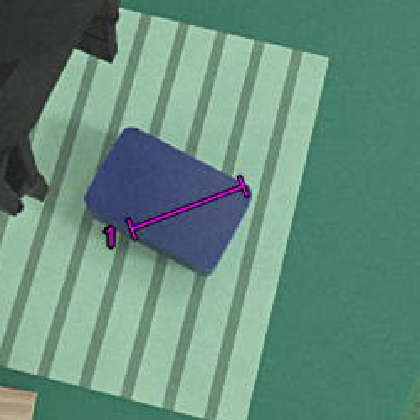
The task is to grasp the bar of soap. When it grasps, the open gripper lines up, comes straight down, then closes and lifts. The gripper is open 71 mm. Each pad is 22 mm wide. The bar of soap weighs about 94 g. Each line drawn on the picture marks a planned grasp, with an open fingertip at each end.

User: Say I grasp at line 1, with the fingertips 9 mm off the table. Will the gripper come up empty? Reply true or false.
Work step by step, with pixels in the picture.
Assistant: Open fingertips: (131, 229) and (243, 186)
Way in: a finger hits the bar of soap at (122, 206).
Answer: true
